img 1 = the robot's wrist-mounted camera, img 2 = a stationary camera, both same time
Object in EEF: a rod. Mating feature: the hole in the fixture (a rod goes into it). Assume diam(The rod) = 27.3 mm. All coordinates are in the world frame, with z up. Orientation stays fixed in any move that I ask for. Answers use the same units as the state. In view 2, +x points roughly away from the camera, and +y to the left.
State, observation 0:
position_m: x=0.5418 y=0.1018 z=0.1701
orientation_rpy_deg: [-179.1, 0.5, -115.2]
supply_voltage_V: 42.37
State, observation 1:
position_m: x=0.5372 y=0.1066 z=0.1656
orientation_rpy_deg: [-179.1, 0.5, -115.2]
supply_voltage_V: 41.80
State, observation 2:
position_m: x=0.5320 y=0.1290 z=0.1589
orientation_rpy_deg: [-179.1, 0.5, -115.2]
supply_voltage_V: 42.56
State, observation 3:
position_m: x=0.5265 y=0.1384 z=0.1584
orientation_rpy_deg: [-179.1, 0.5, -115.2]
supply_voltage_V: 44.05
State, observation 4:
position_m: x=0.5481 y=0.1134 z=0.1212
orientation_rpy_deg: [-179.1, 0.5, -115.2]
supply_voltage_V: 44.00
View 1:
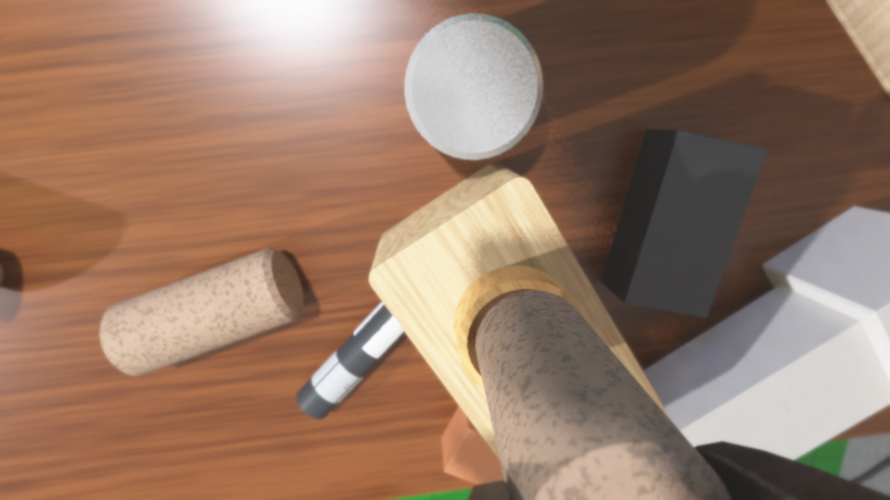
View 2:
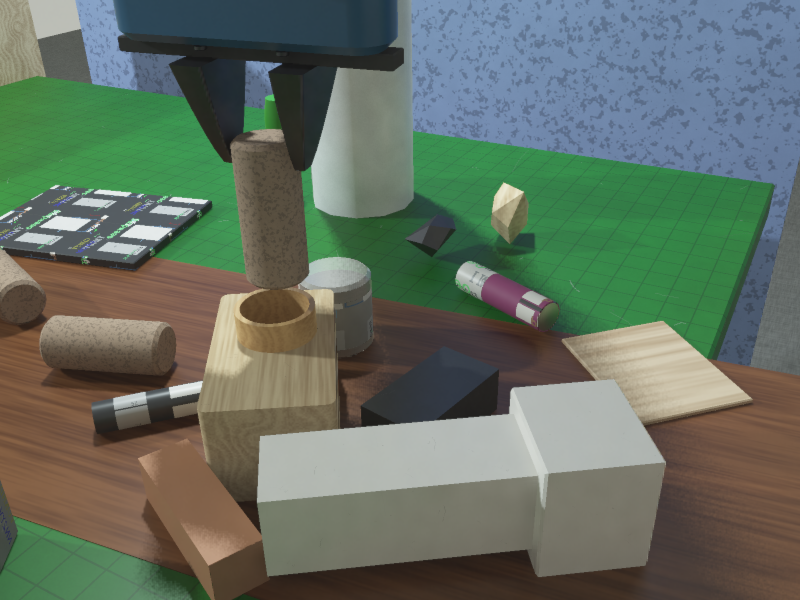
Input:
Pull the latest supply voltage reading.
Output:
44.00 V
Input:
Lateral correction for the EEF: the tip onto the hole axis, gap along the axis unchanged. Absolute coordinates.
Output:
x=0.5430 y=0.1160 z=0.1212
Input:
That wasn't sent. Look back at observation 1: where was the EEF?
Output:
x=0.5372 y=0.1066 z=0.1656
